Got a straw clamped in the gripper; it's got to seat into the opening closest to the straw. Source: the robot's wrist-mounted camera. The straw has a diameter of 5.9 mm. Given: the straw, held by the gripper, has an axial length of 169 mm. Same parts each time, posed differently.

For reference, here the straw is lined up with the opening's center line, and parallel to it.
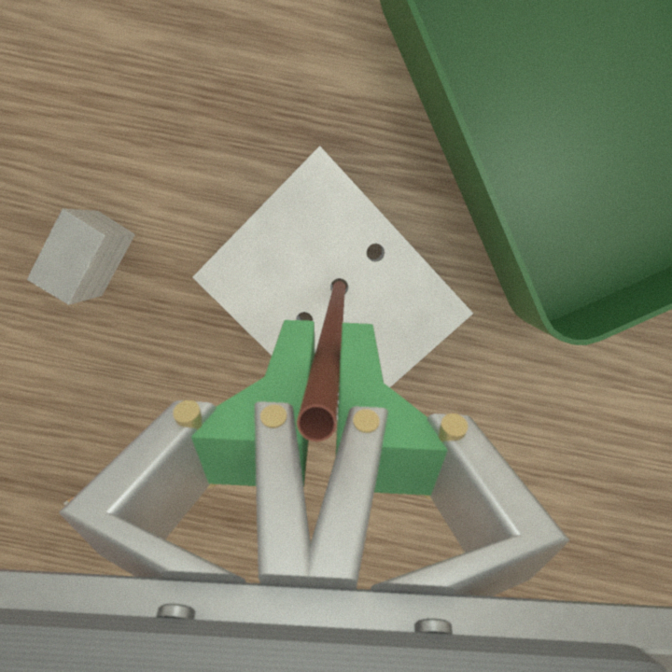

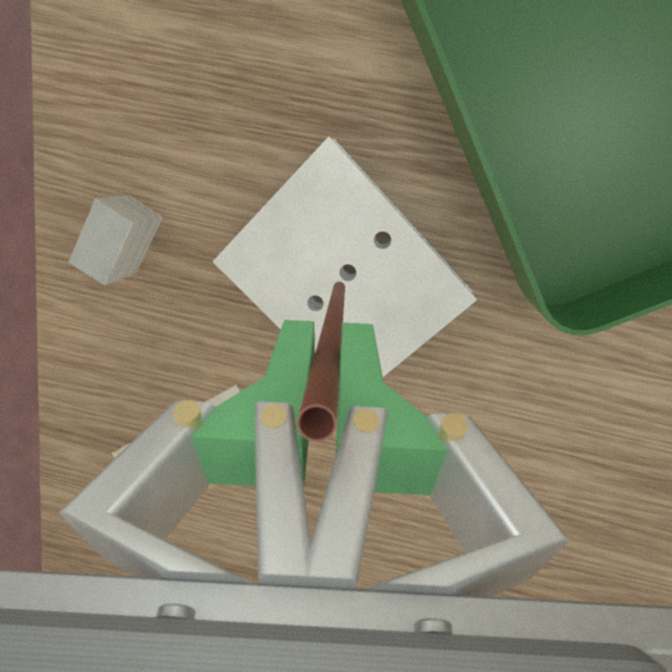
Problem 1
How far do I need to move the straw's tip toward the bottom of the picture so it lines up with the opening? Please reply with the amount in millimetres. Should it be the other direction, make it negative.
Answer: -4

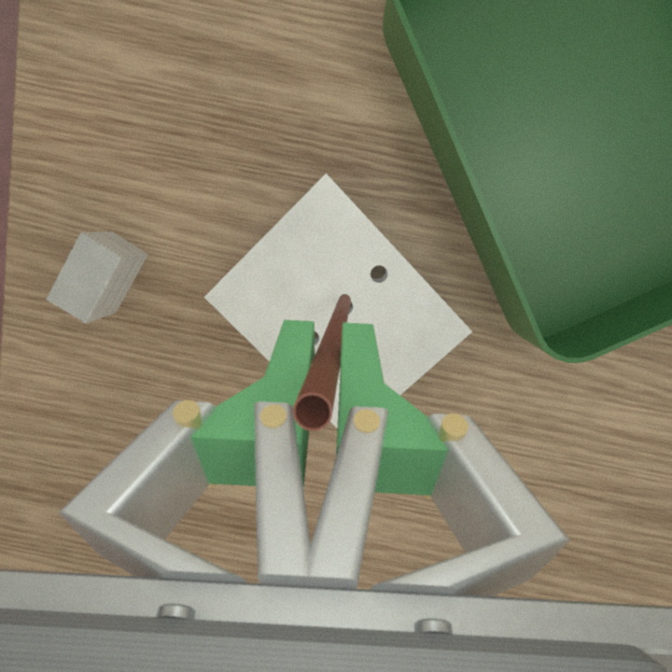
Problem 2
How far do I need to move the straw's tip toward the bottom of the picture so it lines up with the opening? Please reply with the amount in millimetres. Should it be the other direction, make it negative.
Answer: 5
